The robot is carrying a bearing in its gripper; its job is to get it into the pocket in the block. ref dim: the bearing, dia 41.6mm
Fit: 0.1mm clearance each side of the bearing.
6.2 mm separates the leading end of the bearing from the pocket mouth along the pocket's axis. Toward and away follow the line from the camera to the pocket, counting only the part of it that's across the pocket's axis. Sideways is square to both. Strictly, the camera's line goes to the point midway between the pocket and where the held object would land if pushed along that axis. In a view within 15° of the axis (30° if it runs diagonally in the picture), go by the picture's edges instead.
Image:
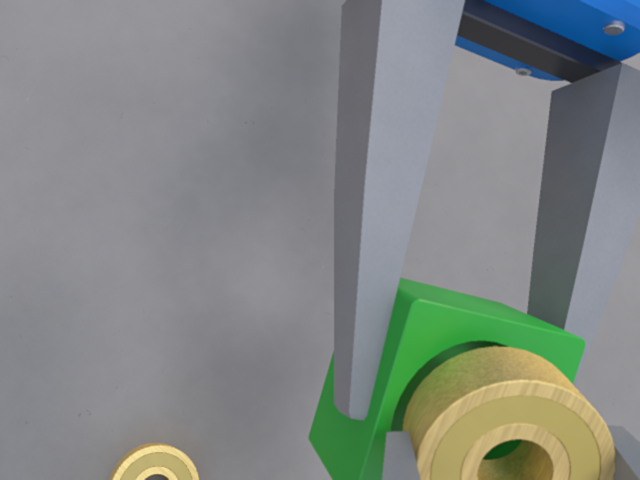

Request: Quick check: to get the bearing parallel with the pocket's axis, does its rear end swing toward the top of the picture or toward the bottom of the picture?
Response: Up

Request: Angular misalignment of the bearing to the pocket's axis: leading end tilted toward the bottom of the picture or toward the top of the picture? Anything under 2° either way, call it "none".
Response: Up

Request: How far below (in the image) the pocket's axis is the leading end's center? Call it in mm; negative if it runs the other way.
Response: -2.1

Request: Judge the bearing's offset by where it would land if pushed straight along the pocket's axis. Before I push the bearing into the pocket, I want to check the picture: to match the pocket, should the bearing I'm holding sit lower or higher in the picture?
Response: lower

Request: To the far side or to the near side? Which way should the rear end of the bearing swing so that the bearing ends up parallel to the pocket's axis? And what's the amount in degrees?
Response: 10° to the far side

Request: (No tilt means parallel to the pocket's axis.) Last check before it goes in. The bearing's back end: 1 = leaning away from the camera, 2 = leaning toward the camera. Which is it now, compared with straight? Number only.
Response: 2

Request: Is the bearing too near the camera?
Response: No

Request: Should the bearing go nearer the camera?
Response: Yes

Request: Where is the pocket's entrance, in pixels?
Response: [469, 423]

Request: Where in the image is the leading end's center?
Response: [491, 429]

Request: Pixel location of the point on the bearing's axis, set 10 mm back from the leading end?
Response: [505, 454]

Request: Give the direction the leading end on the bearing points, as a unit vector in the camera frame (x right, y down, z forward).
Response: [-0.01, -0.23, 0.97]

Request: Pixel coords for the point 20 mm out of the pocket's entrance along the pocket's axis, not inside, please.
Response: [520, 466]

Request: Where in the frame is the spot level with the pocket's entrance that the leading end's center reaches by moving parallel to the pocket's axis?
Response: [477, 418]

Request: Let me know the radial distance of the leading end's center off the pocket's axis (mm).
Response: 2.3
